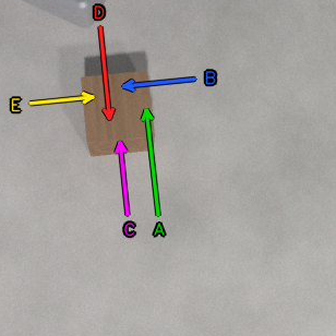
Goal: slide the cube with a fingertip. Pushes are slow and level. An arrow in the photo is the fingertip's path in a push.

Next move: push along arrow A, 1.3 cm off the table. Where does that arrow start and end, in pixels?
From [158, 214] to [146, 110]

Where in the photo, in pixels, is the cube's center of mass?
[118, 115]

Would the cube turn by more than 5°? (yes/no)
yes
